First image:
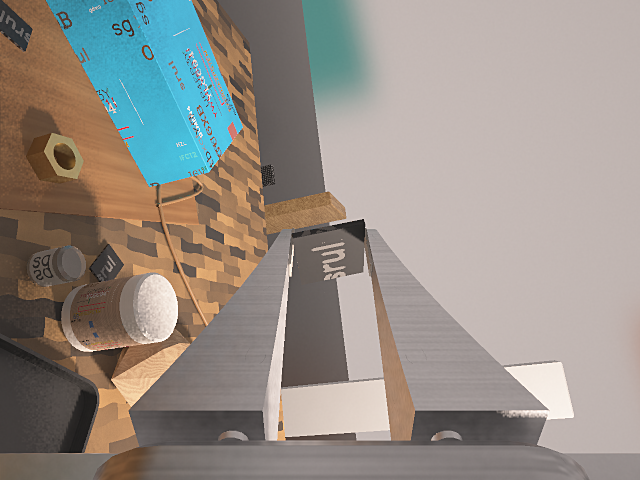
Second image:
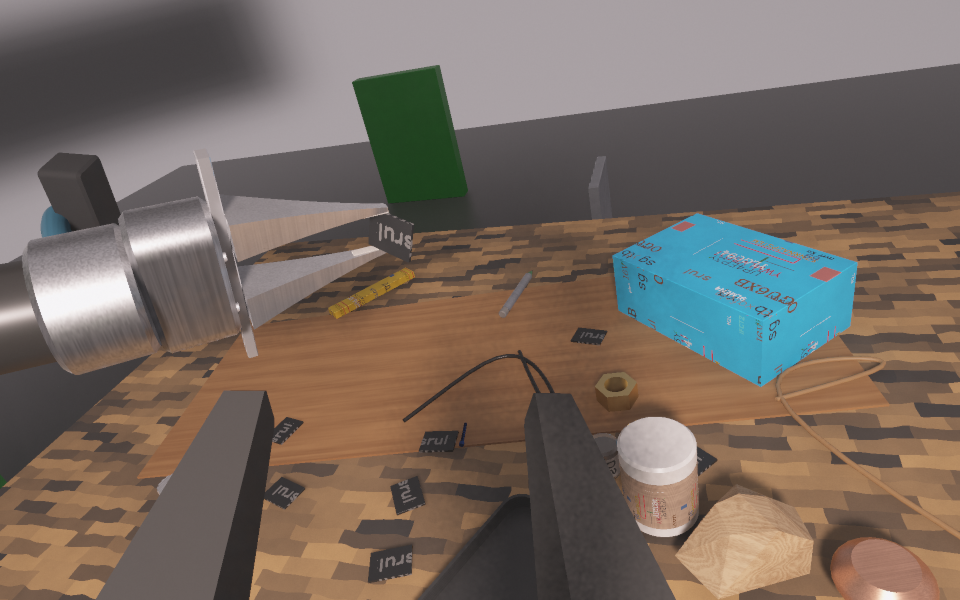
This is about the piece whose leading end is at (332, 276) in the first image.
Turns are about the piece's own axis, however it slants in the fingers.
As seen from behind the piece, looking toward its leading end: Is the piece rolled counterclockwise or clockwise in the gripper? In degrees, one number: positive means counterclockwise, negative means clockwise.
11

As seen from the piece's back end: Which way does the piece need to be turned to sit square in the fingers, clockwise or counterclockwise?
clockwise

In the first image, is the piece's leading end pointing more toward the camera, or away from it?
away

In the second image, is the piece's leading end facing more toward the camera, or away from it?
toward
